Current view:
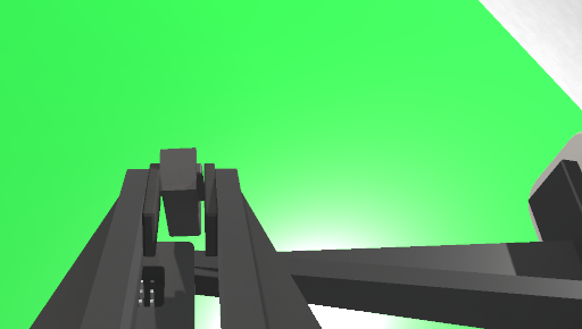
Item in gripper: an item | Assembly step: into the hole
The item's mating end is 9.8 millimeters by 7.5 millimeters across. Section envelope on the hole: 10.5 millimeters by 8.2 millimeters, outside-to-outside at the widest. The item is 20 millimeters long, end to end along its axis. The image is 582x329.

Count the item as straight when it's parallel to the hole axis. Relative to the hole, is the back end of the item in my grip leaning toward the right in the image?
No
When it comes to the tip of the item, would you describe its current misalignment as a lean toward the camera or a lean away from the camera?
Away
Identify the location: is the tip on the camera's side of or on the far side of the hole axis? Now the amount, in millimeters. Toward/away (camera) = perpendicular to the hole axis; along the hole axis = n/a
far side, 15.5 mm
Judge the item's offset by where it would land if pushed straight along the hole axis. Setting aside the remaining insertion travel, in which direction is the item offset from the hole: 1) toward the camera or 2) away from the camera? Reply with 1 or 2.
2
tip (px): (185, 219)
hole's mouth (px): (146, 286)
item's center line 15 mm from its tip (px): (179, 181)
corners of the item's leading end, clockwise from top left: (169, 202), (201, 201), (201, 236), (168, 237)
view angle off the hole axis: 31°
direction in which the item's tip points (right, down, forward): [0.08, 0.66, 0.74]
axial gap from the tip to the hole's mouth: 2.9 mm
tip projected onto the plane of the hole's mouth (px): (185, 226)
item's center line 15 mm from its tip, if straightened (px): (184, 179)
